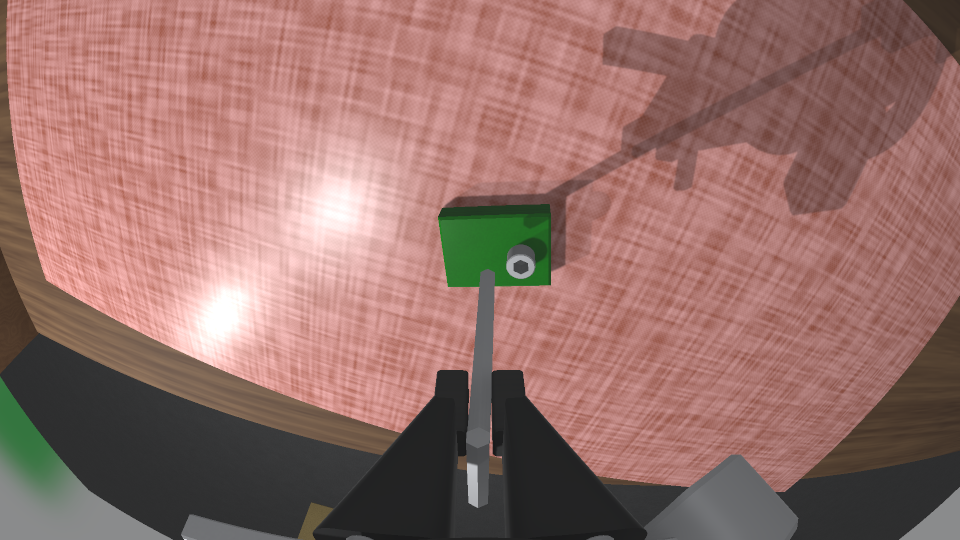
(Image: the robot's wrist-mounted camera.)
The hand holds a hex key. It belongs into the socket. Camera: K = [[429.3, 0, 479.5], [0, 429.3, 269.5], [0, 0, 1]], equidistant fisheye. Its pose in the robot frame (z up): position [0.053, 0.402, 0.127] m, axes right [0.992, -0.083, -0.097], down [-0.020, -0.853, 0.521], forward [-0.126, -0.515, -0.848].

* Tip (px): [487, 275]
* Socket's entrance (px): [520, 267]
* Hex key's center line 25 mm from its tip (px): [485, 318]
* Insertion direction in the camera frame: [0.10, -0.52, 0.85]
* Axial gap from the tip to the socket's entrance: 15.1 mm
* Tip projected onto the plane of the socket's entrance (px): [491, 254]
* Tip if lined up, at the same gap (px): [520, 289]

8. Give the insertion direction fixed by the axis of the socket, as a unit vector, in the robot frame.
[0.00, 0.00, -1.00]

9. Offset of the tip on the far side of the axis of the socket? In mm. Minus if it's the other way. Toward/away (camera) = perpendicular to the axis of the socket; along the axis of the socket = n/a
-4.5

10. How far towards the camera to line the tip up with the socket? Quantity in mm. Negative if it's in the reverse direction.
-4.5

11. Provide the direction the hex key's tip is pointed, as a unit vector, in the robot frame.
[-0.05, -0.01, -1.00]

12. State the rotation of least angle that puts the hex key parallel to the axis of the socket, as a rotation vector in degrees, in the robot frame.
[1, -3, 0]

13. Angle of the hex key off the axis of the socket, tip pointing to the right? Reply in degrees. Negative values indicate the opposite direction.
-3

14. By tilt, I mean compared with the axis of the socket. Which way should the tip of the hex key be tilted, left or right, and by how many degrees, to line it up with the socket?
Right, 3 degrees

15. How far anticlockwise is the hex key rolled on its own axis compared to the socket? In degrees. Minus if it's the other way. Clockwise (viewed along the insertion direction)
-5

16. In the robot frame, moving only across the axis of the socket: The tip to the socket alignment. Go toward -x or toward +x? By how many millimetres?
11.1 mm +x
